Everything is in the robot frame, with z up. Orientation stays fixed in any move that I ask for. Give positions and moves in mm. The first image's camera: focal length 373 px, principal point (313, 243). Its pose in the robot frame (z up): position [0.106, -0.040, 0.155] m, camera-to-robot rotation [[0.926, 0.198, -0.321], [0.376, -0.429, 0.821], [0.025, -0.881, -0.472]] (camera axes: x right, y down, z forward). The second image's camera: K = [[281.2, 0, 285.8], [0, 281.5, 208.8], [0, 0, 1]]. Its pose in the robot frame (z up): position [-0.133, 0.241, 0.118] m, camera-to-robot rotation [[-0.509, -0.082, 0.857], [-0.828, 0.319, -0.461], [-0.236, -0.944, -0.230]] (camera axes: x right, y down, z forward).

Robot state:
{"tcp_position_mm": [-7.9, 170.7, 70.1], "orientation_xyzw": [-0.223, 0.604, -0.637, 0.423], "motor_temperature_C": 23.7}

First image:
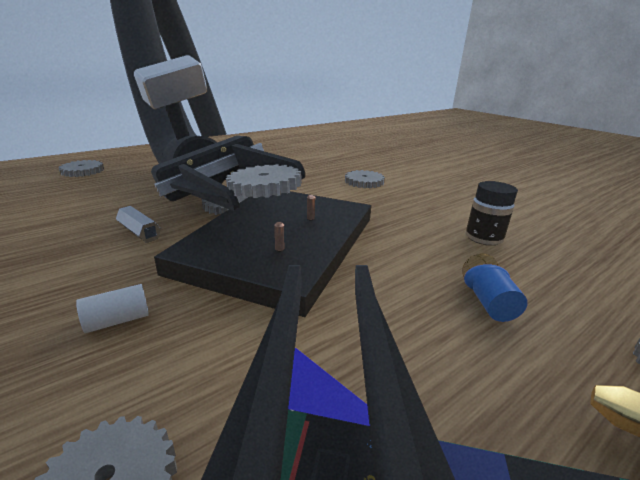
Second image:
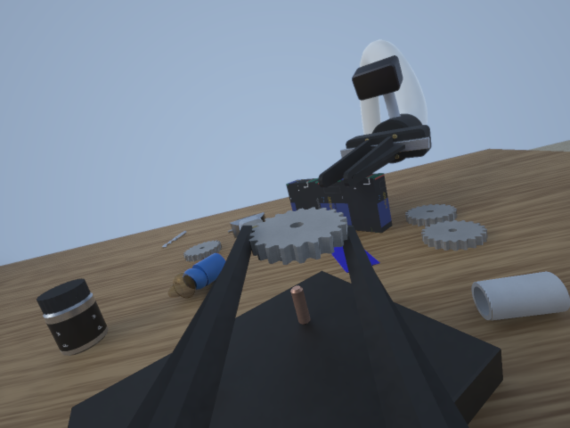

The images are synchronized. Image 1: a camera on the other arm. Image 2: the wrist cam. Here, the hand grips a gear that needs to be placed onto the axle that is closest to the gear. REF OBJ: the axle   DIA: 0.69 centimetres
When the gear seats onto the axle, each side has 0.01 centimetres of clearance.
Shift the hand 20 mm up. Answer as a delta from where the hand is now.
[0.0, 0.0, 20.0]
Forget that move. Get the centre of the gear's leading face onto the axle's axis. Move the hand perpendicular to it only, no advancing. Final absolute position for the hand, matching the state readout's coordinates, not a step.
[-0.2, 175.6, 70.1]
